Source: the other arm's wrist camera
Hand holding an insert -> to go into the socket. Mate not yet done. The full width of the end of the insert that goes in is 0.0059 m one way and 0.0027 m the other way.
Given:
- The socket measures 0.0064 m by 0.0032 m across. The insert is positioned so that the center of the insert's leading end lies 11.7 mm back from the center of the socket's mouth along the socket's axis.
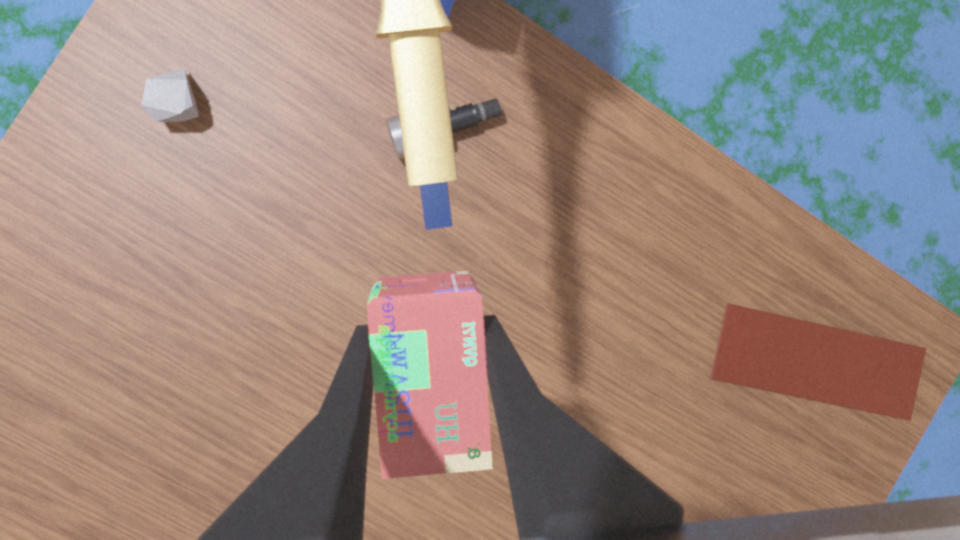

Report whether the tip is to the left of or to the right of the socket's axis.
right

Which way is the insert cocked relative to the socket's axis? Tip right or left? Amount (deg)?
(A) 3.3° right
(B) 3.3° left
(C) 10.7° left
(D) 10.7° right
A

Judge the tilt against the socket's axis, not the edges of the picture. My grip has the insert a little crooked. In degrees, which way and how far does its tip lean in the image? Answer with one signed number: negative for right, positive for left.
-3.3°

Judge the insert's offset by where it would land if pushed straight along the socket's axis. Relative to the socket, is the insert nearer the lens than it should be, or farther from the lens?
Nearer
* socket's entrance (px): (414, 280)
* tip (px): (438, 227)
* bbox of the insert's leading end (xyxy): [425, 225, 452, 230]
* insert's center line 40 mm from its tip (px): (414, 37)
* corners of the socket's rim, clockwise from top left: (399, 280), (428, 277), (428, 280), (399, 282)
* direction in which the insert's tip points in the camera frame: [0.12, 0.98, 0.17]
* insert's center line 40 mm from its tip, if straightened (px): (425, 36)
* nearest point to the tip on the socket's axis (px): (410, 228)
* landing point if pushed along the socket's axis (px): (442, 280)
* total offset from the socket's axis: 7.1 mm
